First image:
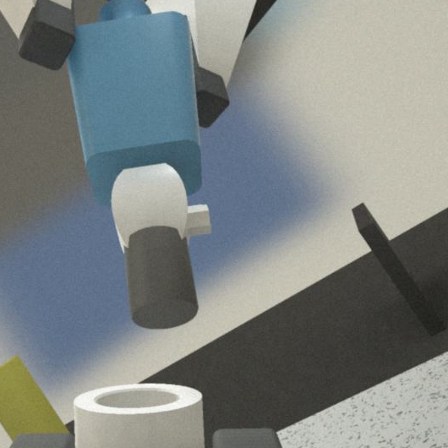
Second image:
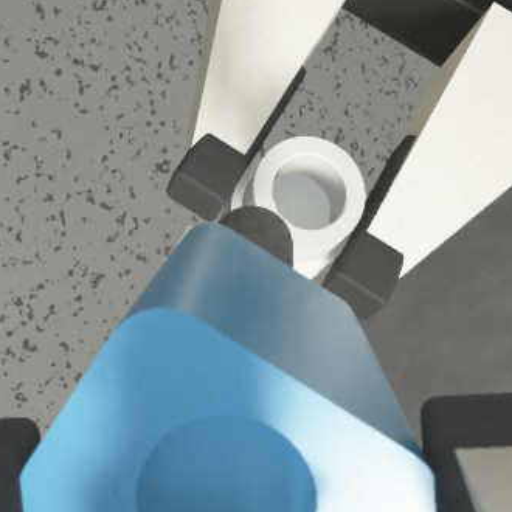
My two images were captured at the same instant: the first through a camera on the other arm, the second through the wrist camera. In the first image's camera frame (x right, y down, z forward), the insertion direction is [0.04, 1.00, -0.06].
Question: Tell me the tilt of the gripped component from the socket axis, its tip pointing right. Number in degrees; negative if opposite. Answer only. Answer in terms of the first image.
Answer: 4
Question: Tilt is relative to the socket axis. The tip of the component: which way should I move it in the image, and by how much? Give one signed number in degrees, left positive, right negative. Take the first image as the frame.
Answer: 4°
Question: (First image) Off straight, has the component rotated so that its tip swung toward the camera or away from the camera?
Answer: Toward the camera
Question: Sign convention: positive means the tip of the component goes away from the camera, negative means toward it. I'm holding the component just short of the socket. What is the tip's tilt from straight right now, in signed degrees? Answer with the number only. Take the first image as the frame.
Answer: -31
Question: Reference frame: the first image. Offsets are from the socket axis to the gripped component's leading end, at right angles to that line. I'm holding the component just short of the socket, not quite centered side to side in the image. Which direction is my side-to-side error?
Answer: Rightward.
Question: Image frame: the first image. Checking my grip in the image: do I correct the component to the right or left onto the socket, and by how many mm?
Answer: Left, 4.4 mm
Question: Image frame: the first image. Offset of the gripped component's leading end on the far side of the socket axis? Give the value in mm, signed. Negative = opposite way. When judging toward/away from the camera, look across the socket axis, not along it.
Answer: 14.1
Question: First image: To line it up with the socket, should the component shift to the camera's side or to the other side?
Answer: the camera's side
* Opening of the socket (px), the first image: (138, 397)
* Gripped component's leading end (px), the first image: (164, 315)
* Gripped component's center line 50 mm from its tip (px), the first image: (136, 102)
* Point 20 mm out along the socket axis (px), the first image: (131, 248)
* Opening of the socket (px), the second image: (309, 190)
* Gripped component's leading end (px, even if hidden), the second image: (252, 244)
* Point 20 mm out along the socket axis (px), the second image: (342, 151)
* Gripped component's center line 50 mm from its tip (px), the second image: (235, 413)
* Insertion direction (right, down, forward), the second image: [-0.15, 0.38, 0.91]
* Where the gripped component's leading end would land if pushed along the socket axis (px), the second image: (241, 258)
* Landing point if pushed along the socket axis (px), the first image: (167, 375)
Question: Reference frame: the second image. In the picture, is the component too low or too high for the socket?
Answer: It's too low in the picture.
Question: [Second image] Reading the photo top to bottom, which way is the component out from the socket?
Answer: Toward the bottom
